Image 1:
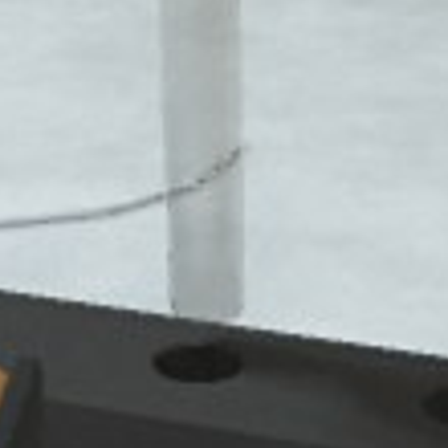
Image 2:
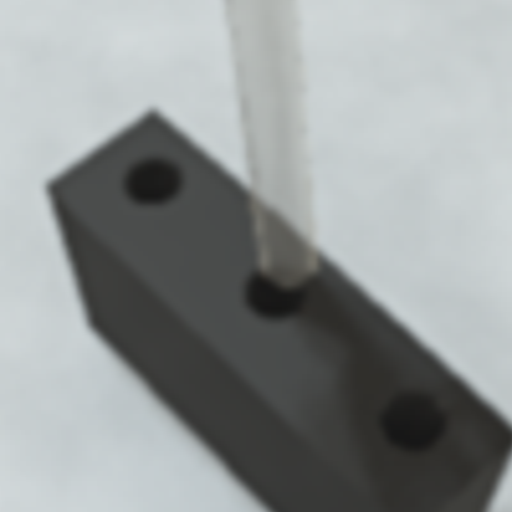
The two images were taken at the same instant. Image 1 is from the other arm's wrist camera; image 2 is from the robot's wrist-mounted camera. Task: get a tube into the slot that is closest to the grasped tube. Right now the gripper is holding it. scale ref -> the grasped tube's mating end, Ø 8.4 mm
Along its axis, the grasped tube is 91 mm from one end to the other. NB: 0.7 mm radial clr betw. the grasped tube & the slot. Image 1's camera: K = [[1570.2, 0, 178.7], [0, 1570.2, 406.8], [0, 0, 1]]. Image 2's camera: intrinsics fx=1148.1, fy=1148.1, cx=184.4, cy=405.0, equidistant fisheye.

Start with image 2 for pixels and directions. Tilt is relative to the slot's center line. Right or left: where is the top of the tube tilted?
left
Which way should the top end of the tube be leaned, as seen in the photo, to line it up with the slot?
Right
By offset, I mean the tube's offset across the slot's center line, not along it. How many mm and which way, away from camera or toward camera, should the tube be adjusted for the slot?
1.6 mm toward the camera.
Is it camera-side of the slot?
No.
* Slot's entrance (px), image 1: [198, 361]
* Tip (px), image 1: [207, 309]
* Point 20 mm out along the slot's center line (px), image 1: [199, 191]
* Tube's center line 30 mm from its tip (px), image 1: [200, 44]
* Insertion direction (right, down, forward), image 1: [0.00, 0.88, 0.47]
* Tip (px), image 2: [289, 265]
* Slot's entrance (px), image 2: [276, 292]
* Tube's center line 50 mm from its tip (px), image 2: [266, 41]
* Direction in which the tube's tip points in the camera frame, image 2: [0.13, 0.43, 0.89]
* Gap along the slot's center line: 5.2 mm
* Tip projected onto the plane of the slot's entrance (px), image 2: [289, 283]
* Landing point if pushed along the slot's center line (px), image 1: [207, 351]
